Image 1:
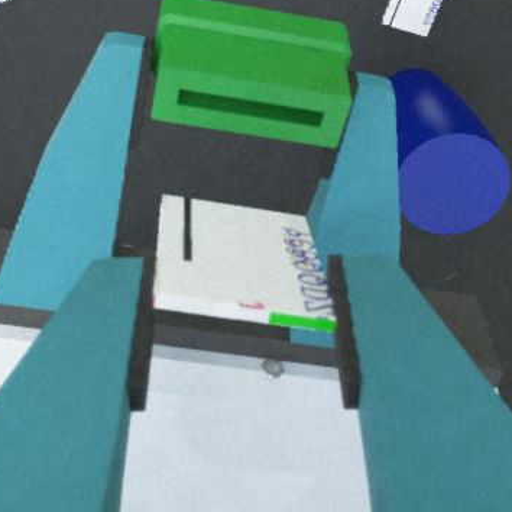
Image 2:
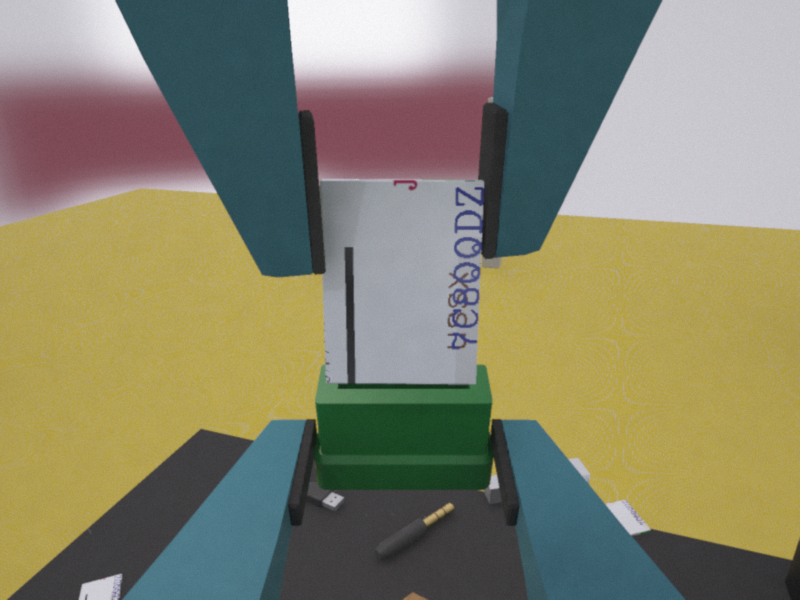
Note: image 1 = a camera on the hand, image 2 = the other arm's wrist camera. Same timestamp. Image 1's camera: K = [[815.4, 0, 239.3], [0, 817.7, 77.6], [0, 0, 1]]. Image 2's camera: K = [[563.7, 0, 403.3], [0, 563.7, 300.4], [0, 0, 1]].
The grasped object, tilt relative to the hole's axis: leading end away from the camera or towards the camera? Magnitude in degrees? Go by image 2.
19° towards

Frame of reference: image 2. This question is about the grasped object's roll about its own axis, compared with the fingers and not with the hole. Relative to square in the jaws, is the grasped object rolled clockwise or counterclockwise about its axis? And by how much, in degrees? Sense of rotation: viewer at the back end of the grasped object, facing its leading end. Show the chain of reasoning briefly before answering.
Across its leading end, its midline runs from [326, 381] to [475, 382]
Square in the fingers, that would run from [326, 387] to [472, 376]
So it's rolled about 12° clockwise
Final answer: 12° clockwise

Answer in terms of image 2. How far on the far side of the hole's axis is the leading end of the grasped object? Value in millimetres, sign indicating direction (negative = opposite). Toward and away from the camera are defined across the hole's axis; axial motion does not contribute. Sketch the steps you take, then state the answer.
Image 2: leading end at [400, 381], hole at [403, 382]
Image 1: leading end at [233, 210], hole at [250, 108]
Let g be the gap along the axis, d the offset away from image 2's camera, and s the offset to the right in image 2
s ≈ -0.5 mm
In image 2 it looks 0.2 mm out along the axis: 0.74 g + 0.67 d = 0.2
In image 1 it looks 17.0 mm out along the axis: 0.58 g - 0.8 d + 0.16 s = 17.0
Solving: g = 11.8 mm, d = -12.8 mm
Final answer: -12.8

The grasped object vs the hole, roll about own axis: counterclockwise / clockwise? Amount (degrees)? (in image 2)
1° clockwise
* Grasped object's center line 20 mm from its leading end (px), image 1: [240, 268]
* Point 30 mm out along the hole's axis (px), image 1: [251, 233]
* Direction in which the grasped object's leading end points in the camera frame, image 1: [-0.06, -0.26, 0.96]
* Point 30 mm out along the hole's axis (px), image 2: [403, 244]
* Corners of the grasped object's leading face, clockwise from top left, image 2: [327, 378], [474, 379], [475, 384], [325, 383]
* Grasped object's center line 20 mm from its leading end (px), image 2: [401, 259]
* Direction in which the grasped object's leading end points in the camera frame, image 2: [0.00, 0.97, 0.25]
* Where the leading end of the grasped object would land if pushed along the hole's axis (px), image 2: [401, 432]
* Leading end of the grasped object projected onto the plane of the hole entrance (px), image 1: [234, 165]

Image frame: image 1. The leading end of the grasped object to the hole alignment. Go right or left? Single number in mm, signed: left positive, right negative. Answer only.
-2.8

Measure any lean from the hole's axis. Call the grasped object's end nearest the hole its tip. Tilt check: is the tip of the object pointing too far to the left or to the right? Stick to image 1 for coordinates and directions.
left

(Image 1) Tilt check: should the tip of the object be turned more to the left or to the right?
right

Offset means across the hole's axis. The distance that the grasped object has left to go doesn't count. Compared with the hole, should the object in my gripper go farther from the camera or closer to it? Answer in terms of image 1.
It should go closer to the camera.

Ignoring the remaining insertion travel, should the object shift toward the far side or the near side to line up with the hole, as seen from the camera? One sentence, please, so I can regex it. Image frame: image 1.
It should shift toward the near side.
